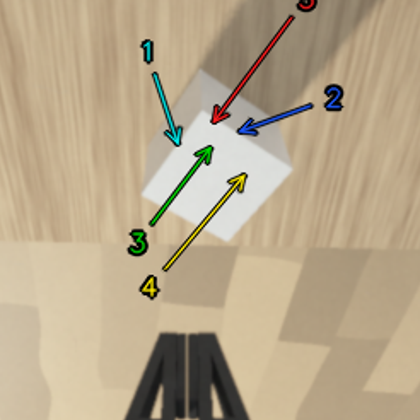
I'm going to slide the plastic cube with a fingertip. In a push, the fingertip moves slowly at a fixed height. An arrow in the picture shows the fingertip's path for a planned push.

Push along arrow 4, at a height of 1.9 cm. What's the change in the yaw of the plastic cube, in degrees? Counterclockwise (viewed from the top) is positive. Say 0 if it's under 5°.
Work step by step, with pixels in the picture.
The push goes from [165, 269] to [243, 175].
In the picture, it goes mostly up.
The center of mass is at [213, 156].
The push's line passes right of the center of mass.
Pushing up, right of the center of mass, turns it counterclockwise.
Answer: 38
